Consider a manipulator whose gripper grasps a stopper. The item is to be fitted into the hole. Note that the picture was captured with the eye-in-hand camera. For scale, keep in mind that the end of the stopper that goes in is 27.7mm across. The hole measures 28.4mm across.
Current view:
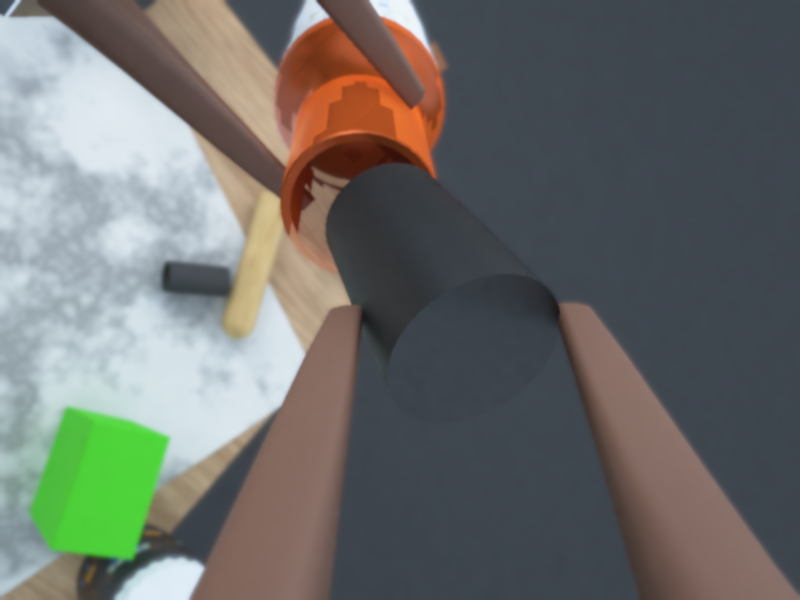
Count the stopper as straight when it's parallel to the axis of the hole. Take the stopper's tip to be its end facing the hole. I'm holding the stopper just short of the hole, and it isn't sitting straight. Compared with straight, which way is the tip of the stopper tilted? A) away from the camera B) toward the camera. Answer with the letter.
B
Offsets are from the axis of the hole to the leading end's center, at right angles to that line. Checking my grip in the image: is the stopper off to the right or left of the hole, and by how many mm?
Right, 5.0 mm
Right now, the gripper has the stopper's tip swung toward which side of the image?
Left
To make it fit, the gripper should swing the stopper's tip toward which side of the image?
Right
